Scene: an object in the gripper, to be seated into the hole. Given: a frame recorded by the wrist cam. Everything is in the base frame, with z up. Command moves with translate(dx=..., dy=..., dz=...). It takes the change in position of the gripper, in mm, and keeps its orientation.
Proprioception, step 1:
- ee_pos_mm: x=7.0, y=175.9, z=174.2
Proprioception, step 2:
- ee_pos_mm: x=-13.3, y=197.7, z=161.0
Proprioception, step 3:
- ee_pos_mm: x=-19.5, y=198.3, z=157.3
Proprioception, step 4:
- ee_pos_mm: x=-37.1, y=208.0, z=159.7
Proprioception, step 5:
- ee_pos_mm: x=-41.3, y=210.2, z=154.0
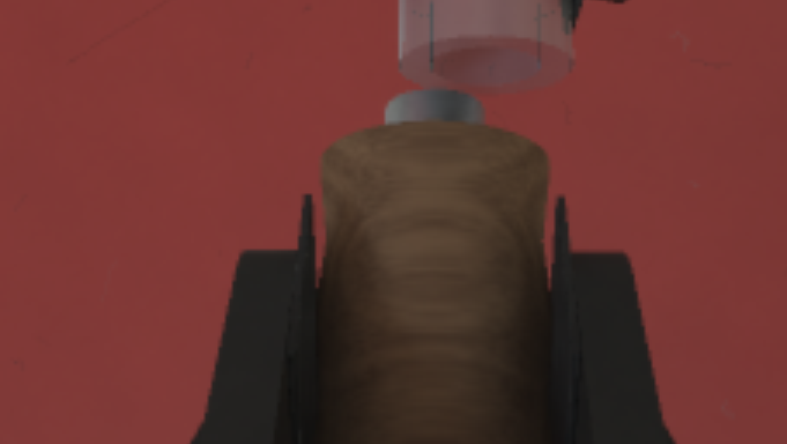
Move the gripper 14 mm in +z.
translate(dx=0.0, dy=0.0, dz=14.0)
